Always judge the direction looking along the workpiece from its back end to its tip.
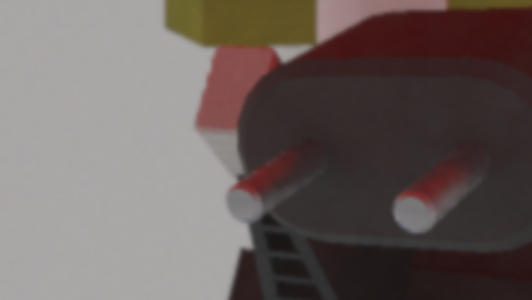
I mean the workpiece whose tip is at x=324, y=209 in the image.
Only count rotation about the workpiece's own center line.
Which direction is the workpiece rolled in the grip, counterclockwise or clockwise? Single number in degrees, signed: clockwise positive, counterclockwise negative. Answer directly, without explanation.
4.7

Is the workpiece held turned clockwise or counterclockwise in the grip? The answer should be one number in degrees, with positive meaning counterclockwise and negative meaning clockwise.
-4.7
